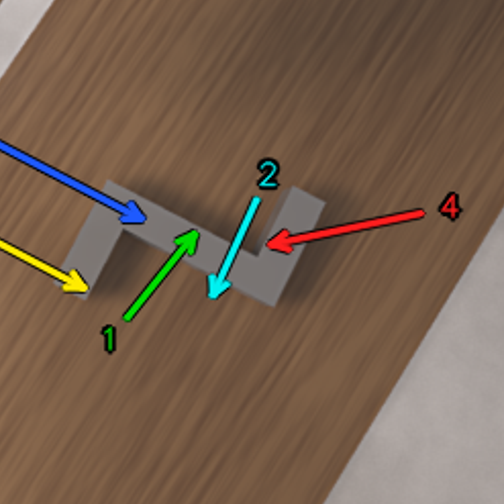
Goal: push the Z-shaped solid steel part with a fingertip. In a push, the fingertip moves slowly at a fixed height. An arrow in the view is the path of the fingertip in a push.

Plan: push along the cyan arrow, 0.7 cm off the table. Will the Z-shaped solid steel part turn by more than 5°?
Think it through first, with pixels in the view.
The push goes from (256, 199) to (212, 295).
In the view, it goes mostly down.
The center of mass is at (187, 243).
The push's line passes right of the center of mass.
Pushing down, right of the center of mass, turns it clockwise.
Answer: Yes.
